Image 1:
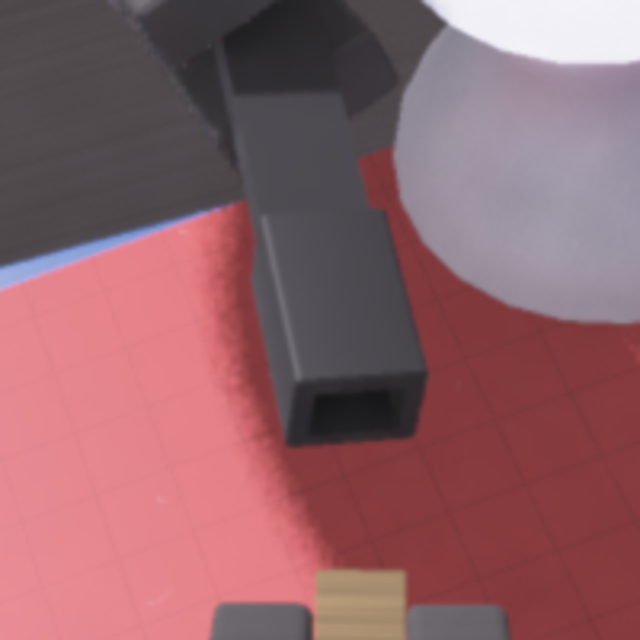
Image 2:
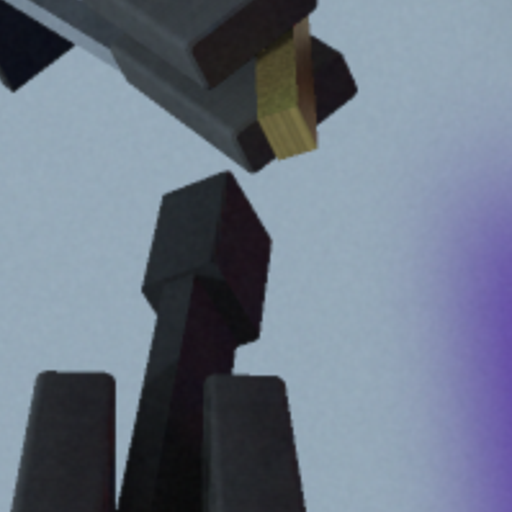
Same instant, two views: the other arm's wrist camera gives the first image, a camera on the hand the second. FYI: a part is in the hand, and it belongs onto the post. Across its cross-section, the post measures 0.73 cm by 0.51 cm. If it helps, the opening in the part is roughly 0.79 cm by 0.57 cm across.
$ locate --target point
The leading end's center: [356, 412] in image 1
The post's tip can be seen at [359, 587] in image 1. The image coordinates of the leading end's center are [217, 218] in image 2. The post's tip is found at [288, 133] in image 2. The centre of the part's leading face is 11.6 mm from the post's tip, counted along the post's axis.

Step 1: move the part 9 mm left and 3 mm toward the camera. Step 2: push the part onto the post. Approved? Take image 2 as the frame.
No. That move goes the wrong way. Tilt the part's back end 6 degrees right and 10 degrees away from the camera, pivoting on its leading end. Twist it 6 degrees clockwise, as seen from its back end. Shift the part 9 mm right and 3 mm toward the camera. Then guide it straight on.
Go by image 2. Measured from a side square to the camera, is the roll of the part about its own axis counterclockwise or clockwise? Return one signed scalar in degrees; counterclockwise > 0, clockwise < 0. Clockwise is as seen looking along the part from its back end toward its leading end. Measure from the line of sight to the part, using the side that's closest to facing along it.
36
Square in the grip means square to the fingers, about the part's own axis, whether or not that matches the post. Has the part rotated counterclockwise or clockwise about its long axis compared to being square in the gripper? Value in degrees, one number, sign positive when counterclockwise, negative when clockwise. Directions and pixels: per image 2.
29
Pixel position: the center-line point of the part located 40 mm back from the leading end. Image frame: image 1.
[278, 80]
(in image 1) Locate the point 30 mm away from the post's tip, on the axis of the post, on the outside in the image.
[362, 320]
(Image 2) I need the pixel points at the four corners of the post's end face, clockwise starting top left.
[257, 118], [297, 106], [318, 148], [278, 160]
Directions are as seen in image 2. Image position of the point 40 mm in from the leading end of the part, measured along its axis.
[177, 440]
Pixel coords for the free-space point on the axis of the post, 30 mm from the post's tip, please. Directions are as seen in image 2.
[297, 314]
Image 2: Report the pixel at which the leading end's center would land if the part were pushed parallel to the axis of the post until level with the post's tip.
[216, 152]
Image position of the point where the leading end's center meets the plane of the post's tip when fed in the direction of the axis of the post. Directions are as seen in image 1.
[355, 523]
